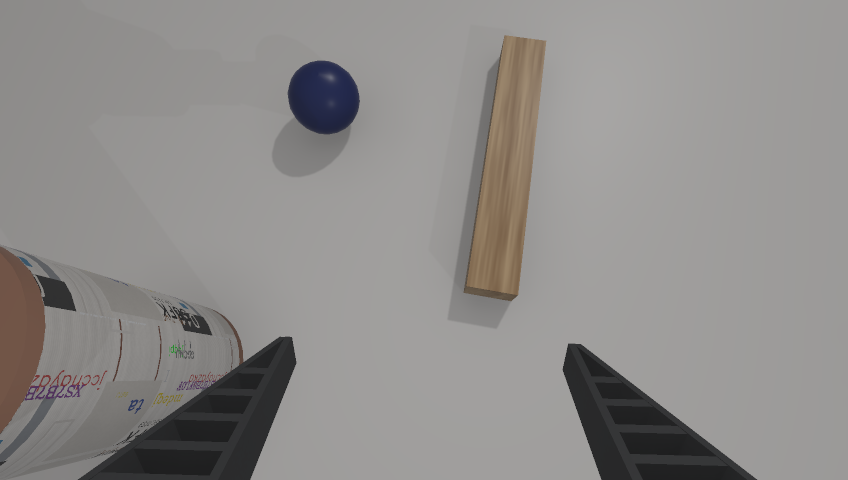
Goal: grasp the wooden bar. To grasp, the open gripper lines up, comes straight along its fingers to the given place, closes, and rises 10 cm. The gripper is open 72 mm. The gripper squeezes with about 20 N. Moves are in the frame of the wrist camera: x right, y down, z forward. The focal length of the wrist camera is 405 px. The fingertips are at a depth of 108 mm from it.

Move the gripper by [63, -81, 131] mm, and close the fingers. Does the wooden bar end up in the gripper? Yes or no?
Yes

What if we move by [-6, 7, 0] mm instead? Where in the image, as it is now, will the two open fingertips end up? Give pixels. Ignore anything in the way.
[271, 374] and [541, 381]

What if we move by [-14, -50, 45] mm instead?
[295, 185] and [486, 189]
